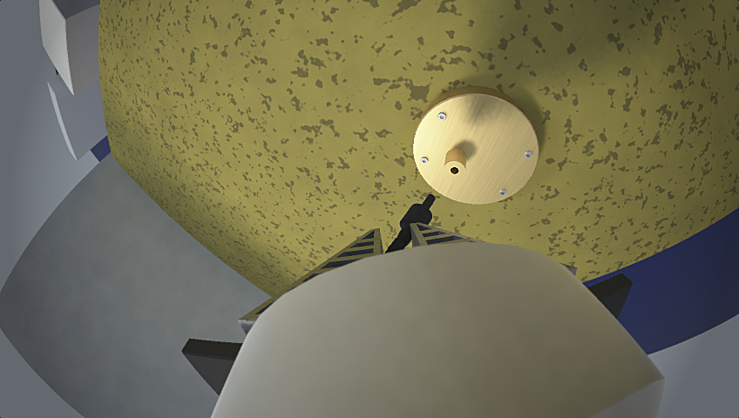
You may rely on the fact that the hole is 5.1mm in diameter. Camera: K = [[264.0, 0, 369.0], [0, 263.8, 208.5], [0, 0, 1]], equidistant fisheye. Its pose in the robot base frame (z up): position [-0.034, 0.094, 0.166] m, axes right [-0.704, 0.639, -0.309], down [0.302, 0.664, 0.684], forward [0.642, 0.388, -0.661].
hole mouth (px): (454, 170)
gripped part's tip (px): (431, 197)
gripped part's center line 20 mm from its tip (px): (414, 223)
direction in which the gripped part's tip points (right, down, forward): [0.55, -0.63, 0.54]
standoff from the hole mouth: 31.5 mm
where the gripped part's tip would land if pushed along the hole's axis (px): (438, 163)
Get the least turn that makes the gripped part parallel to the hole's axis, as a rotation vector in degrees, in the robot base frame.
[-8, -13, 0]
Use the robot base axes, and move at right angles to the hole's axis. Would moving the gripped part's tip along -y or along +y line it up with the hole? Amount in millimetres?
9.1 mm +y
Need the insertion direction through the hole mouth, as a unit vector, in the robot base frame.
[0.00, 0.00, -1.00]
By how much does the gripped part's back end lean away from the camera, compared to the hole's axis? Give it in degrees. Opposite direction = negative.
+2
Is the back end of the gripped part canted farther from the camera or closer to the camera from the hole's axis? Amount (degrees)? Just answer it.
2° farther
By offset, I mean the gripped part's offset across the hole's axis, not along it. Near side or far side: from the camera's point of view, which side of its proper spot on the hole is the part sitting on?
Near side
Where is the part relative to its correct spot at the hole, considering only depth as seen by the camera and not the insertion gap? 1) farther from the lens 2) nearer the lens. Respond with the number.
2
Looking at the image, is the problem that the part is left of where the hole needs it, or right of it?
It's left of it.
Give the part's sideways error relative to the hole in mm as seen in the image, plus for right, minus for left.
-10.3 mm
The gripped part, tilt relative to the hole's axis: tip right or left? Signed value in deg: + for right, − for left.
+16
